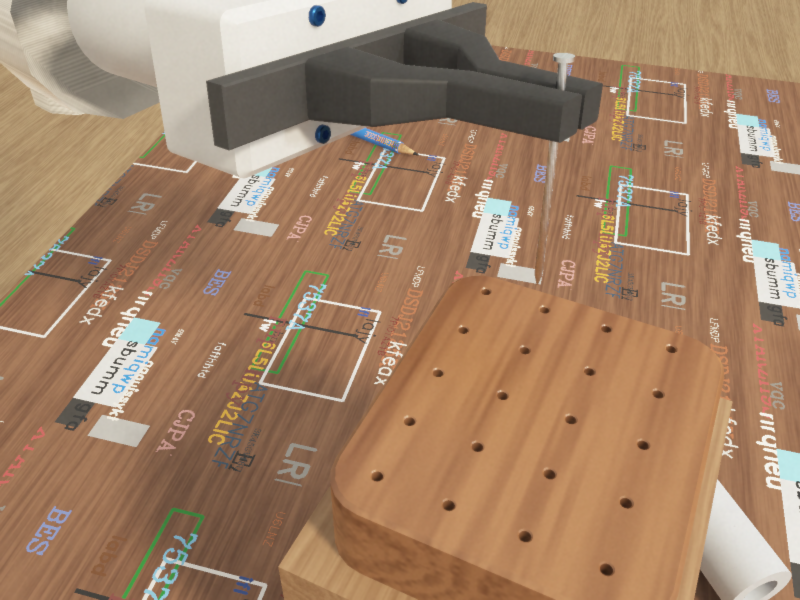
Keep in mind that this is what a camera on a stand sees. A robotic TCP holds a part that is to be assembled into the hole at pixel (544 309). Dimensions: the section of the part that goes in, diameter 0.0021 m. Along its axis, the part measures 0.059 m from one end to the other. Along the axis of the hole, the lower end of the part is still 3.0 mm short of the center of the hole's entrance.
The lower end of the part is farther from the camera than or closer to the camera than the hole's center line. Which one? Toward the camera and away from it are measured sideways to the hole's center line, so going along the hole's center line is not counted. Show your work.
Bottom at (537, 284), hole at (544, 309)
Gap along the axis ≈ 3.0 mm
Pushed straight in, it lands at (535, 293)
Its miss has a component of 14.1 px farther from the camera
Scale that way ≈ 2.51 px/mm
Offset = 14.1 / 2.51 = 5.6 mm
Answer: farther
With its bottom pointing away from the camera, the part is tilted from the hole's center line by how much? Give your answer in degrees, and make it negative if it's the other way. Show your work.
If it were straight, the part would be seen about 50° from end-on
It's seen about 59° from end-on
Its upper end leans 59 - 50 = 9° farther from the camera, so its bottom points closer to the camera
Answer: -9
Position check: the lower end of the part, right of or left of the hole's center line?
left
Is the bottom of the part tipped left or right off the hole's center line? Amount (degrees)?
right, 3 degrees
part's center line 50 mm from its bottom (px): (559, 97)
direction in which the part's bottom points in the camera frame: [-0.01, 0.84, 0.54]
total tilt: 10 degrees
